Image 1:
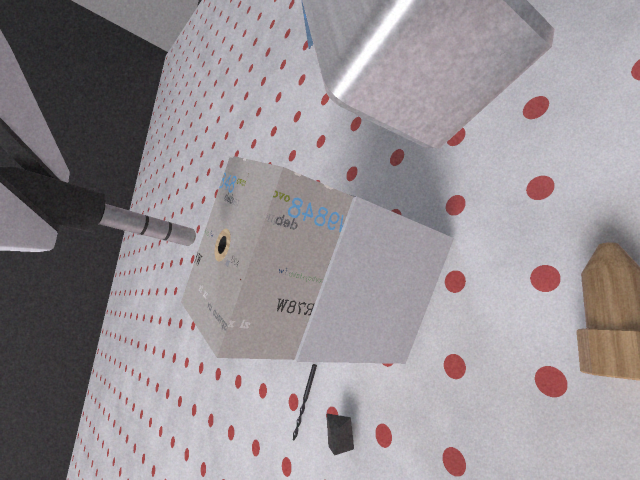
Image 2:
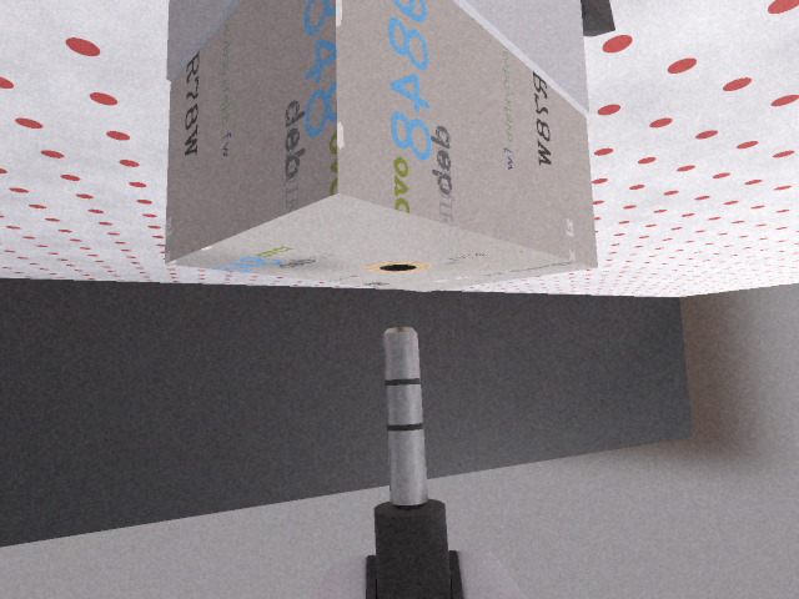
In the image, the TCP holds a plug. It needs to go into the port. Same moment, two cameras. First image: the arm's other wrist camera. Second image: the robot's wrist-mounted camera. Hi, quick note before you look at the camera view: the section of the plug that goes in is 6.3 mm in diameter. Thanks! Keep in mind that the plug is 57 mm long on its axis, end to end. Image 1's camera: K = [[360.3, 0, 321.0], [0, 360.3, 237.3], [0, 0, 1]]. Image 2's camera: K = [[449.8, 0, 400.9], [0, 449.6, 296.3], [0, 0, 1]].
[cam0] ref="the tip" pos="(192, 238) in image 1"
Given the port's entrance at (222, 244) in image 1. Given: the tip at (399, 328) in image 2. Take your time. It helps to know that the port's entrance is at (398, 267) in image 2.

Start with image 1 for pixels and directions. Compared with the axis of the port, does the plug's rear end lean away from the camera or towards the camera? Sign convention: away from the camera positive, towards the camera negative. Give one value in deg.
-5

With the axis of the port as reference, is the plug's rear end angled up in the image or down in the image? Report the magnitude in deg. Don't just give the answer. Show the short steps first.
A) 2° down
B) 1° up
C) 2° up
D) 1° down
Tip at (192, 238)
30 mm back along its center line: (97, 212)
If it were straight, that would be at (95, 215)
The difference has a component of 3.0 px up in the image
At about 3.39 px/mm, that's 3.0 / 3.39 = 0.9 mm
Its rear end leans asin(0.9 / 30) = 2° that way, so its tip points down in the image
Final answer: C

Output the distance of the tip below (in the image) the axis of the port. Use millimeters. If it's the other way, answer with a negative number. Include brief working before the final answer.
Tip at (192, 238), port at (222, 244)
Gap along the axis ≈ 11.2 mm
Pushed straight in, it lands at (222, 244)
Its miss has a component of 0.0 px down in the image
Scale that way ≈ 2.72 px/mm
Offset = 0.0 / 2.72 = 0.0 mm
Final answer: 0.0
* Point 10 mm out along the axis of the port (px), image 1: (196, 238)
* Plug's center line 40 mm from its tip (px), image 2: (413, 572)
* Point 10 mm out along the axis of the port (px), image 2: (399, 322)
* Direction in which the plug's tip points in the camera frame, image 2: [-0.06, -0.98, 0.20]
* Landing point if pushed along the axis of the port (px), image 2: (398, 267)
